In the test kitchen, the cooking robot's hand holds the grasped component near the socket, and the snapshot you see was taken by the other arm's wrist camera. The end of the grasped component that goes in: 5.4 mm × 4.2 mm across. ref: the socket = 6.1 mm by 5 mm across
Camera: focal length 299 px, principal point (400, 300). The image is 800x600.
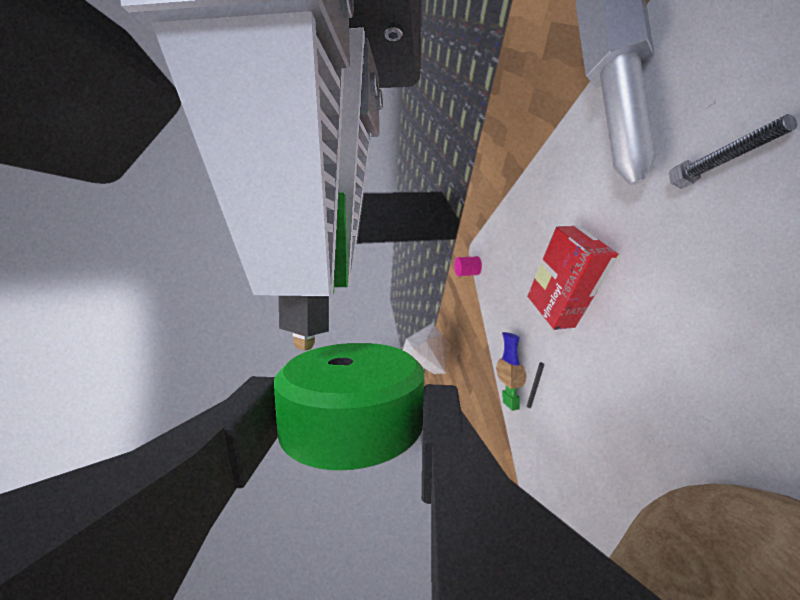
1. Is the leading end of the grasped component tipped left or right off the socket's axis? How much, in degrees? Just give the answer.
Left, 2°

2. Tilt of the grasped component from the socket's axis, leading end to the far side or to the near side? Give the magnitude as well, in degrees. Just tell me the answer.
Near side, 1°

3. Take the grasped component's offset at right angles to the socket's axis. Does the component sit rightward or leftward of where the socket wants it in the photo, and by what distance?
Leftward, 9.0 mm

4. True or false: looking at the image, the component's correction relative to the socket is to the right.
True

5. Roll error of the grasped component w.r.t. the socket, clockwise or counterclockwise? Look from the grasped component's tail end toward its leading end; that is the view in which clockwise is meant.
Clockwise
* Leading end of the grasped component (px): (303, 348)
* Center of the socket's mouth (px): (340, 361)
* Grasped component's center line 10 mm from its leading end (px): (303, 309)
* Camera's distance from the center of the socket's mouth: 8.1 cm
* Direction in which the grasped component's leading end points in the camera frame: [-0.04, 0.99, 0.15]
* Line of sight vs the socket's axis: 69°
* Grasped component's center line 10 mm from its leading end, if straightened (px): (301, 310)
